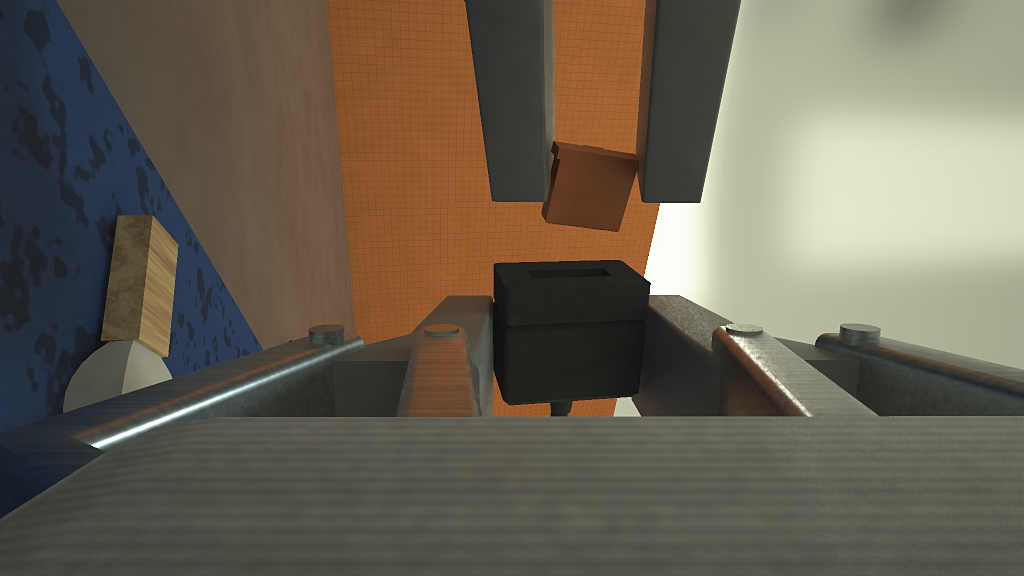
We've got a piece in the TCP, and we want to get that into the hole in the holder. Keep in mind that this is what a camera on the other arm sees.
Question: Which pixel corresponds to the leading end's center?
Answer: (579, 223)
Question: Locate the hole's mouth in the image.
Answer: (569, 273)
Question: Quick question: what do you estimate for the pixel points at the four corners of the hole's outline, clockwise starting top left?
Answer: (526, 270), (603, 268), (612, 276), (532, 278)
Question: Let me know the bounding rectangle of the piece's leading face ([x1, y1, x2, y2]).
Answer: [540, 214, 618, 232]
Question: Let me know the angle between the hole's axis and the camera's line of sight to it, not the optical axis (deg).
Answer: 73°
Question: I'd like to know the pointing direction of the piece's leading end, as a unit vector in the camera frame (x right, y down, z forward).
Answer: [-0.19, 0.87, 0.45]
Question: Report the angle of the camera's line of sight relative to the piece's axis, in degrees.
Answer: 71°
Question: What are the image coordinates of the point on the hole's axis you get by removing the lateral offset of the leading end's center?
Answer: (571, 229)
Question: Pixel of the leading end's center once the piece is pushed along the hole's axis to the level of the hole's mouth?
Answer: (576, 265)
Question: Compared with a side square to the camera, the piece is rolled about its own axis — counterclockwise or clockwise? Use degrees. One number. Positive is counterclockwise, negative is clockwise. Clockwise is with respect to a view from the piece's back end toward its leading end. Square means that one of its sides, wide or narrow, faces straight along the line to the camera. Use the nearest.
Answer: 20
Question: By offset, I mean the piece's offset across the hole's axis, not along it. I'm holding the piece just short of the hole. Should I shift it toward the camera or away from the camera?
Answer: I should shift it toward the camera.
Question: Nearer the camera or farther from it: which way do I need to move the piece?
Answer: Nearer the camera.
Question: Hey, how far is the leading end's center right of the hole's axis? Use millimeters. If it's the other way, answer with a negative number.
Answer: 1
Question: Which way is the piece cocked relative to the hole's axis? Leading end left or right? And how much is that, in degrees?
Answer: left, 10°
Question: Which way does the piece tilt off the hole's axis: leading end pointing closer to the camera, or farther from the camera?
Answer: farther
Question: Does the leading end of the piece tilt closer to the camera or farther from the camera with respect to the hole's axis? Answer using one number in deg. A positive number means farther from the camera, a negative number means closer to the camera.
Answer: 7
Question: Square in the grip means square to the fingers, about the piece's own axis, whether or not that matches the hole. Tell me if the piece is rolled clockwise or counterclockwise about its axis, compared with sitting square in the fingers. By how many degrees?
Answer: counterclockwise, 17°
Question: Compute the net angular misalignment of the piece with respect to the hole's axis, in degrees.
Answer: 13°
